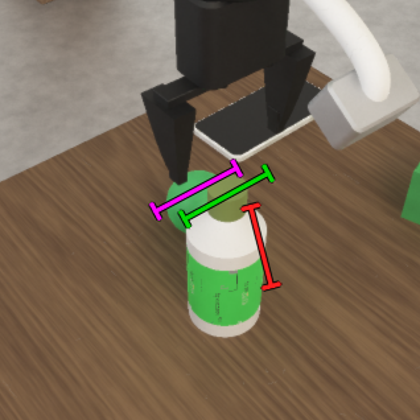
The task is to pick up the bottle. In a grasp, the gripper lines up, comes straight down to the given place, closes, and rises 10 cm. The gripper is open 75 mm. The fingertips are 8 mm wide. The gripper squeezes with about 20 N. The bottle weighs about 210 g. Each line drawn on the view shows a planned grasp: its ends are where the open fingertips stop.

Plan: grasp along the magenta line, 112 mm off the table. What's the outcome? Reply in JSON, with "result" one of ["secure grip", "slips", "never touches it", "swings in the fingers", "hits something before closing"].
{"result": "never touches it"}
